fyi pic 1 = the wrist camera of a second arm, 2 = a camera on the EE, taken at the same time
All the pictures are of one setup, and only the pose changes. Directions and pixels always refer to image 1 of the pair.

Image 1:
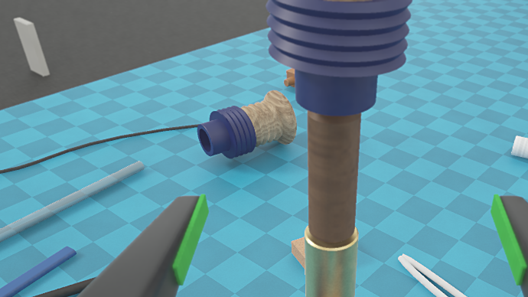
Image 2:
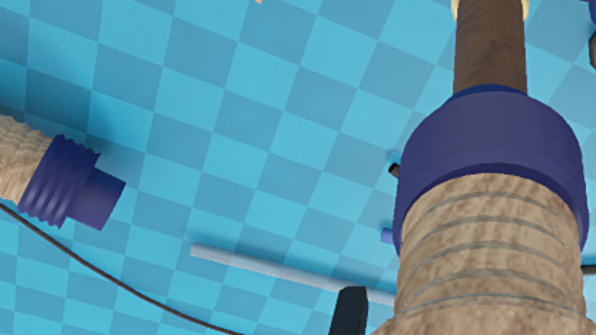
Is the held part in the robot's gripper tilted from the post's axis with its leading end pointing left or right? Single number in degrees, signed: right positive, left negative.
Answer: 0
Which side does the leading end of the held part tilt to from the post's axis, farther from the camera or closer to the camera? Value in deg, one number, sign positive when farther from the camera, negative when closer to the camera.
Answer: 0
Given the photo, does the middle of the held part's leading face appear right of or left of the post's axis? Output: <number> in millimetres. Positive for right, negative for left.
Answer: 0.3
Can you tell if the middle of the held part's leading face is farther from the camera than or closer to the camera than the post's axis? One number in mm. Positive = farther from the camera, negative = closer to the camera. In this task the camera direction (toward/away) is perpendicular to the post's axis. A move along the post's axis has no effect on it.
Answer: -0.2
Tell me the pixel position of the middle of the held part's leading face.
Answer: (335, 98)
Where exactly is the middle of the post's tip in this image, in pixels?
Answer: (334, 106)

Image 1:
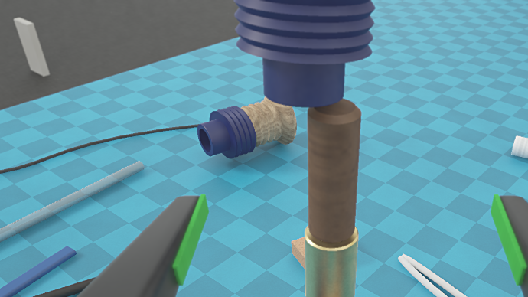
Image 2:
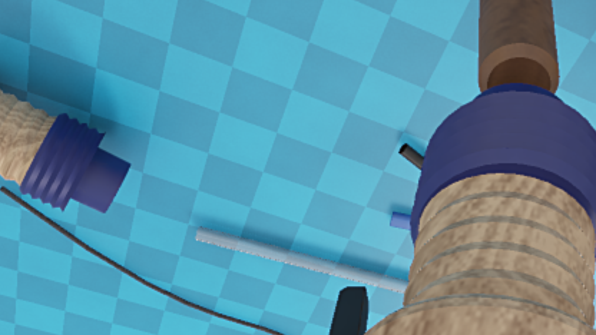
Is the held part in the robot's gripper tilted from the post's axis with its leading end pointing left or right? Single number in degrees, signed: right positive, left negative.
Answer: -1
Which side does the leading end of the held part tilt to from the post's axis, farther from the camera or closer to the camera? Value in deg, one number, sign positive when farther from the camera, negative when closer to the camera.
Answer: -5
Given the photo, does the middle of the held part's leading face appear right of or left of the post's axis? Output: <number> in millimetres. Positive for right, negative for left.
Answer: -9.2
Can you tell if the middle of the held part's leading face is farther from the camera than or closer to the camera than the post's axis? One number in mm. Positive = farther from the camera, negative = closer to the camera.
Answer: 2.2
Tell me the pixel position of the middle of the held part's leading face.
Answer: (304, 94)
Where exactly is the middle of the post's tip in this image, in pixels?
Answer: (334, 106)

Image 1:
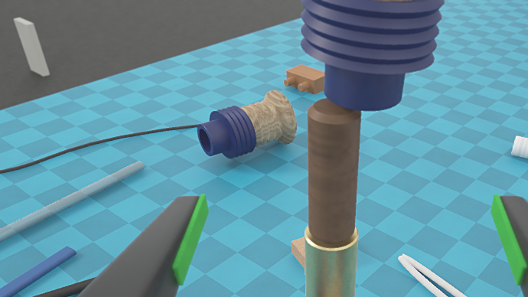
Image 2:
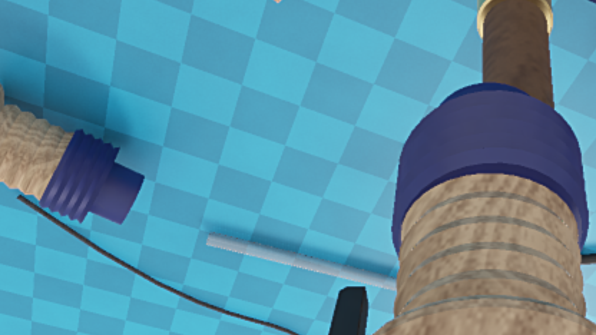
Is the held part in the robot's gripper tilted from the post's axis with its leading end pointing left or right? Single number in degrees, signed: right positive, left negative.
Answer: -2
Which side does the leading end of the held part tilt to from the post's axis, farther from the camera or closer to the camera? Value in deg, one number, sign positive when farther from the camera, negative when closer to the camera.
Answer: 1
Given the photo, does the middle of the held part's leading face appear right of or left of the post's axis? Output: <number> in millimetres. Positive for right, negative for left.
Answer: 8.5
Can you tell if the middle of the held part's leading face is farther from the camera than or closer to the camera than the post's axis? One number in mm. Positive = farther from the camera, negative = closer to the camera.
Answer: 5.1
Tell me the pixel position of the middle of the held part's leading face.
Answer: (362, 94)
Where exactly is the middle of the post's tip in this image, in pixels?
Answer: (334, 106)

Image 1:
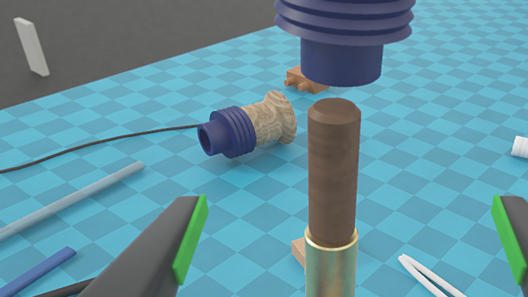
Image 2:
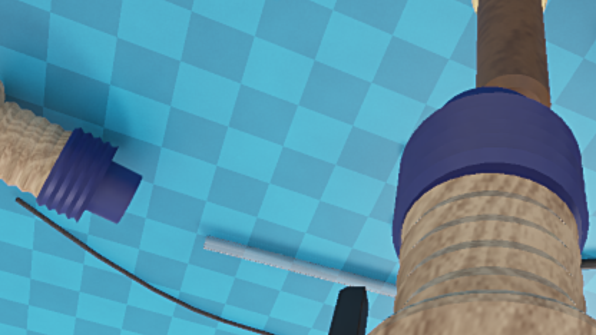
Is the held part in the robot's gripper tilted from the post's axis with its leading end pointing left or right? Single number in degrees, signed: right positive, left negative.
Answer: -1
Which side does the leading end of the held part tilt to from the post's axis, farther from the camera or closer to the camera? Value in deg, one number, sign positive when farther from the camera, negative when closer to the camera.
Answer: 0
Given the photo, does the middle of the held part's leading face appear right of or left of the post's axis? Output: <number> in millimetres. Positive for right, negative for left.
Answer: 1.6
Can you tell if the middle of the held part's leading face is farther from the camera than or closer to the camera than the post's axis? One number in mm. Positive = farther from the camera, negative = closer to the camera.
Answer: 4.9
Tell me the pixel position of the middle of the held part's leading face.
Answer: (340, 71)
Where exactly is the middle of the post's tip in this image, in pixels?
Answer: (334, 106)

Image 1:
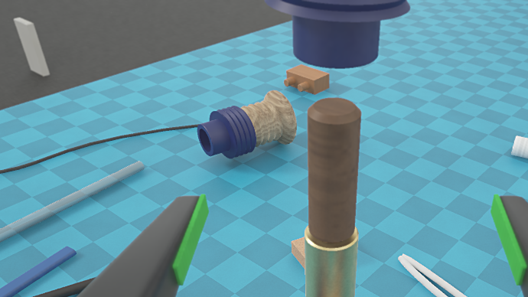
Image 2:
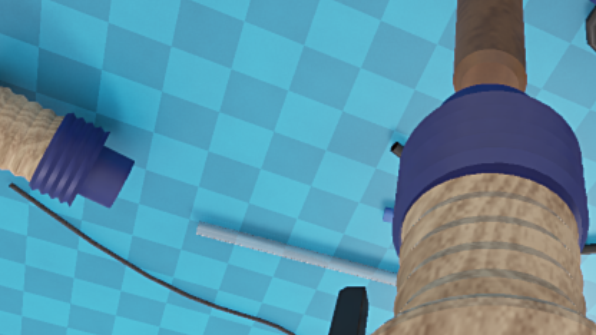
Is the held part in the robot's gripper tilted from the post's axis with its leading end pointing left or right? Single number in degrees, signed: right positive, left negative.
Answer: 0
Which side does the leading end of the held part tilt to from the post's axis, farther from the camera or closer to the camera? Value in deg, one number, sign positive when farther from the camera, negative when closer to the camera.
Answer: 0
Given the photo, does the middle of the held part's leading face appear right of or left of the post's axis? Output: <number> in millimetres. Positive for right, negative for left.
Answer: 0.0
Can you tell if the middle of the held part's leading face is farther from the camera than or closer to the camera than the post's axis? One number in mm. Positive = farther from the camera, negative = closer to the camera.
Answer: 0.0
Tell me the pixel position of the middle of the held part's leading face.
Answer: (335, 53)
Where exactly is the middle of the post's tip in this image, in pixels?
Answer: (334, 106)

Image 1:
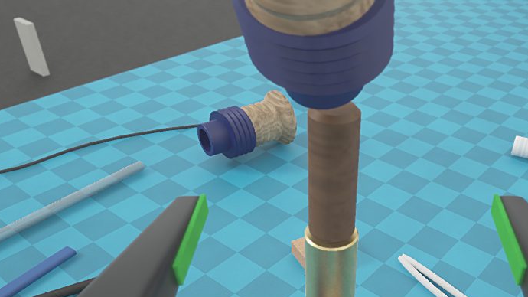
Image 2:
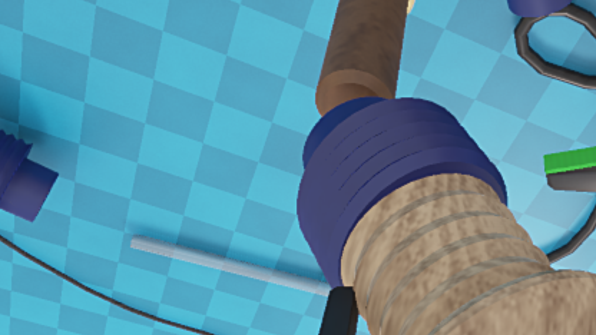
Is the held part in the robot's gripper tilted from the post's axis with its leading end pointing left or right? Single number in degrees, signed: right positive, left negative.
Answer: 6
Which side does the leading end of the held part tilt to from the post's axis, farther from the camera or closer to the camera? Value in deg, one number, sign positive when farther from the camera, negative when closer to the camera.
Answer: 27
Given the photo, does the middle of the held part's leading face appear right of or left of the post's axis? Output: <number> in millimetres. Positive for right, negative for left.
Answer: -3.0
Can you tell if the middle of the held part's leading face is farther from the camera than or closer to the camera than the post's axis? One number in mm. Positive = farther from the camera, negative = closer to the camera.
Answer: -1.4
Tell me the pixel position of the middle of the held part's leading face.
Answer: (324, 76)
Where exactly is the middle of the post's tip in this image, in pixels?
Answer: (334, 106)
